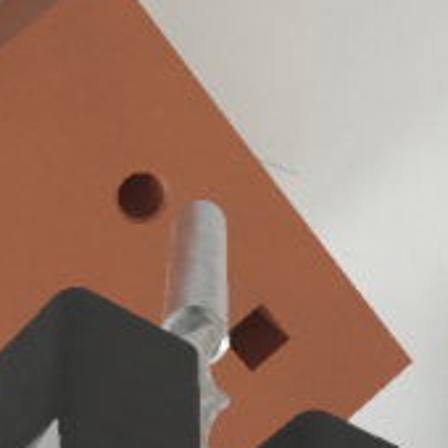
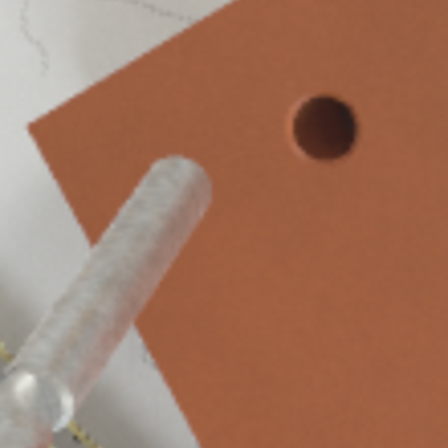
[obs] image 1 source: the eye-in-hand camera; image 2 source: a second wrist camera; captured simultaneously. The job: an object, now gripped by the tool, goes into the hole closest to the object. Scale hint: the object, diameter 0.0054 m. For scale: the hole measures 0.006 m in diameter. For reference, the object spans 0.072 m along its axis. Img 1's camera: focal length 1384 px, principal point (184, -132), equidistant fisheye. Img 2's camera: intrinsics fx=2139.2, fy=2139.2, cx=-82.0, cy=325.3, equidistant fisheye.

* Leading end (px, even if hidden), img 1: (199, 223)
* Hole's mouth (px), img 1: (142, 196)
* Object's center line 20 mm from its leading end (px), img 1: (196, 288)
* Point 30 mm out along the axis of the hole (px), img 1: (224, 262)
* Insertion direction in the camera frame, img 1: [-0.31, 0.00, 0.95]
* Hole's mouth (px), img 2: (322, 129)
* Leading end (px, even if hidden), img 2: (181, 184)
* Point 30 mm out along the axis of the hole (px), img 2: (225, 166)
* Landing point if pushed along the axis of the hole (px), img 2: (279, 146)
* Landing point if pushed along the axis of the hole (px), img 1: (124, 167)
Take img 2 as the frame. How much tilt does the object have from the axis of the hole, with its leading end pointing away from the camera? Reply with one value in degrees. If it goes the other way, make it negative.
-8
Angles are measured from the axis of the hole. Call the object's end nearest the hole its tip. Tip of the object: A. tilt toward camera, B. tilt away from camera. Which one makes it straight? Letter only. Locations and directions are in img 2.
B
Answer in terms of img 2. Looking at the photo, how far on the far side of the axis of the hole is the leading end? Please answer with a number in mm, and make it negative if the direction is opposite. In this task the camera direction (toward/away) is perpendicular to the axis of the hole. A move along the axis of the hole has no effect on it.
4.5
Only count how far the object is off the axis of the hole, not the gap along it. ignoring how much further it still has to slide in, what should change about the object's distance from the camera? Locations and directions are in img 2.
make it closer
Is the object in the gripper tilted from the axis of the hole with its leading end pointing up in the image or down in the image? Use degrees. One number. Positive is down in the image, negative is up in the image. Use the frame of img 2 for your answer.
-18
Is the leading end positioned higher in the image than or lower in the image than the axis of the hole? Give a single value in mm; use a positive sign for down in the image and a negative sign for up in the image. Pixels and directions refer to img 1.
-3.9
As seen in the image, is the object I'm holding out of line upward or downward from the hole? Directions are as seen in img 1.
upward
